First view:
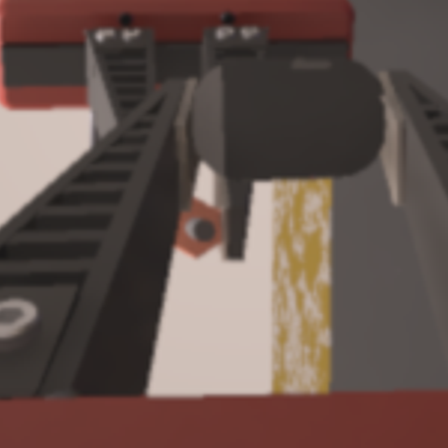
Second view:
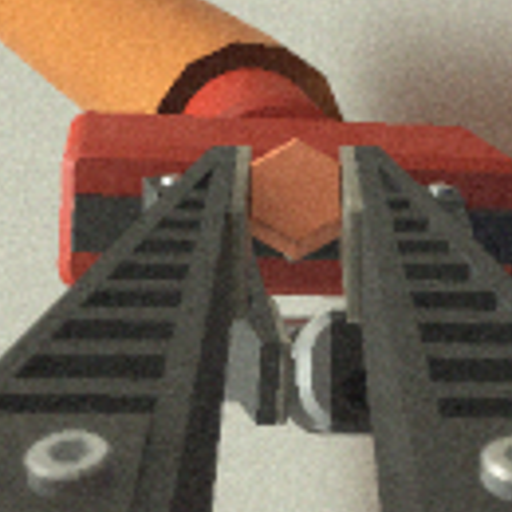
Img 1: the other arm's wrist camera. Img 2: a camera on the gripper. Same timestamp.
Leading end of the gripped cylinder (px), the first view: (204, 230)
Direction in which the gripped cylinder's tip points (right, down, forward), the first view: [0.10, -0.18, -0.98]

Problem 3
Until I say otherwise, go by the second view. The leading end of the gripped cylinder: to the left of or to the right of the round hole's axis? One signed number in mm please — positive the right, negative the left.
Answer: -11.0
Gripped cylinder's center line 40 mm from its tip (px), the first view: (193, 227)
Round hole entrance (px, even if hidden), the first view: (257, 113)
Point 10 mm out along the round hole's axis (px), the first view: (259, 117)
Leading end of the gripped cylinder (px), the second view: (296, 248)
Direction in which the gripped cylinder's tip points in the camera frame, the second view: [0.04, 0.29, 0.96]
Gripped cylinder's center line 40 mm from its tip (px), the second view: (296, 200)

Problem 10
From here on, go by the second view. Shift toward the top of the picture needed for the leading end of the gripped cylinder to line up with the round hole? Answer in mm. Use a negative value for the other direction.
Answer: -22.7

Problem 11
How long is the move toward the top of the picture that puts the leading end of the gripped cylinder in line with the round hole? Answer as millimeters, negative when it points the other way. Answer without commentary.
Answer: -22.7
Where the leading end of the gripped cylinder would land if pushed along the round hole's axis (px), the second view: (293, 250)
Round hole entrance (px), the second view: (361, 389)

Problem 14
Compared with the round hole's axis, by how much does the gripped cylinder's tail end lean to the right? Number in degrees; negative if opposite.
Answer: -8.8
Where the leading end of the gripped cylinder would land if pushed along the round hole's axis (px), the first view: (203, 231)
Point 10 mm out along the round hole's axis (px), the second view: (374, 386)

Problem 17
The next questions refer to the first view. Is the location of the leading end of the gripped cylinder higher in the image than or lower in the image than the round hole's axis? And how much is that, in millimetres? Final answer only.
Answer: Lower, 22.9 mm
